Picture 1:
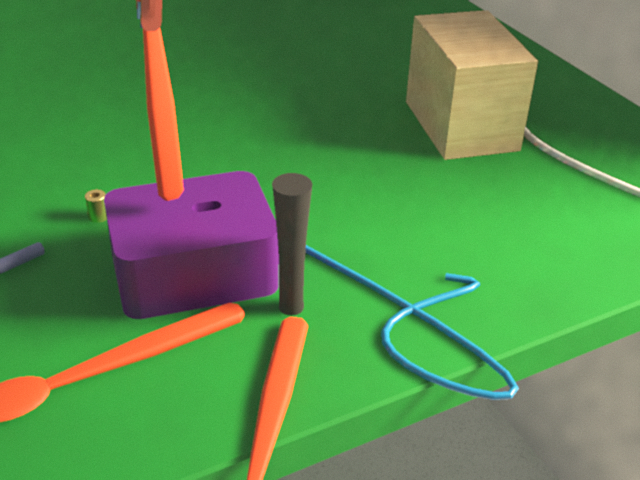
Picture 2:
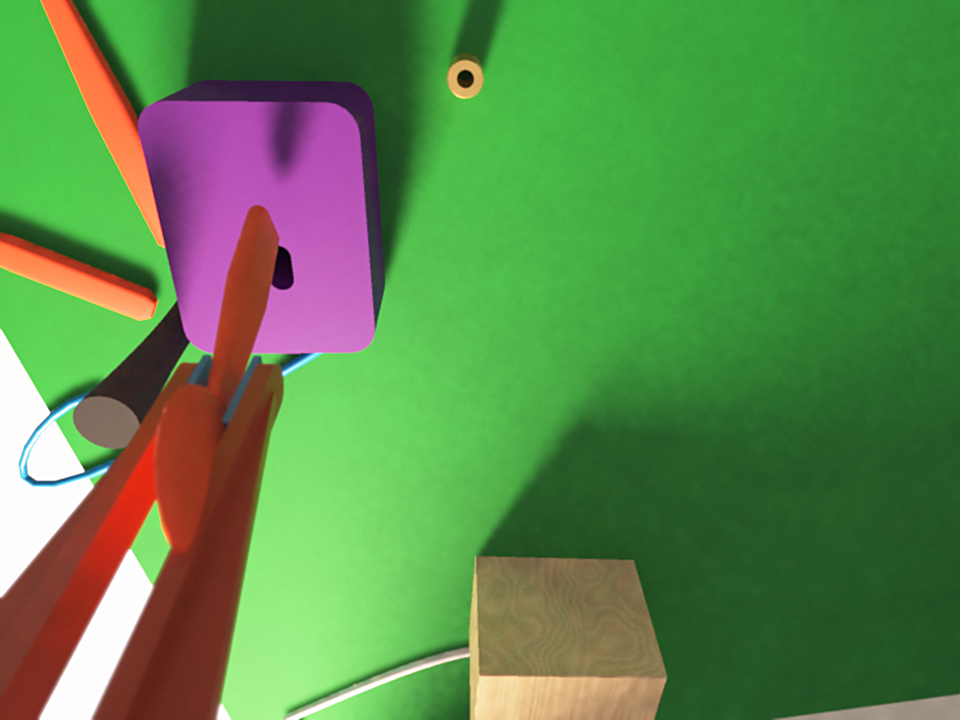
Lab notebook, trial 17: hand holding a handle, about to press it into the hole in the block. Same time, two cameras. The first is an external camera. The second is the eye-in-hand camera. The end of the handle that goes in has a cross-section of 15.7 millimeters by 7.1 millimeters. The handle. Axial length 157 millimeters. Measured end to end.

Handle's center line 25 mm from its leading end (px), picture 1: (166, 159)
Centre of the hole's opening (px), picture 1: (206, 206)
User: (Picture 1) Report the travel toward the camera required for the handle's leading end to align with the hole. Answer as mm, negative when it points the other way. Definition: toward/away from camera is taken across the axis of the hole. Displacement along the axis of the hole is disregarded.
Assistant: -3
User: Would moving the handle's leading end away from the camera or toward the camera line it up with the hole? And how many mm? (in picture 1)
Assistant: 3 mm away
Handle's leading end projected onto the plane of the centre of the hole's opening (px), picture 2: (271, 213)
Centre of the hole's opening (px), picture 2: (279, 268)
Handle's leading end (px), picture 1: (171, 198)
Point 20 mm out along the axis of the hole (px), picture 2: (267, 290)
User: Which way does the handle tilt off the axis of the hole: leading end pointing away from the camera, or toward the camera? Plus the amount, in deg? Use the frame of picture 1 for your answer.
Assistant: 8.8 degrees toward
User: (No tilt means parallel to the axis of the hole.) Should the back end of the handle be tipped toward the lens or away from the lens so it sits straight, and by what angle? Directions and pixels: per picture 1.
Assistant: Toward the lens, 8.8°
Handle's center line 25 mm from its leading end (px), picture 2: (257, 248)
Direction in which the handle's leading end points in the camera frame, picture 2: [-0.19, -0.49, 0.85]
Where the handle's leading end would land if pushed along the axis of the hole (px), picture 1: (172, 211)
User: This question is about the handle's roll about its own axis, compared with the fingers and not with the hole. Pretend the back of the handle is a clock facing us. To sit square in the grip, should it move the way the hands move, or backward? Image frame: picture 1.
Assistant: It should move the way the hands move, 14.5°.
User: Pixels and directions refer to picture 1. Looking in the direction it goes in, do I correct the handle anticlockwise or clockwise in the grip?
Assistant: clockwise
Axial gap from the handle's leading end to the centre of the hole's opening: 10 mm
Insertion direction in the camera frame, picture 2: [-0.04, -0.50, 0.87]
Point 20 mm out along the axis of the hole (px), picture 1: (205, 178)
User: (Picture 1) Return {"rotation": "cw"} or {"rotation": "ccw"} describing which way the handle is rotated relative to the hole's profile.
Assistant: {"rotation": "ccw"}
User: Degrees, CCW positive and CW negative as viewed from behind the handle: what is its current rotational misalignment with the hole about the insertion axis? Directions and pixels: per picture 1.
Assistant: 14.4°
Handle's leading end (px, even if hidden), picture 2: (264, 223)
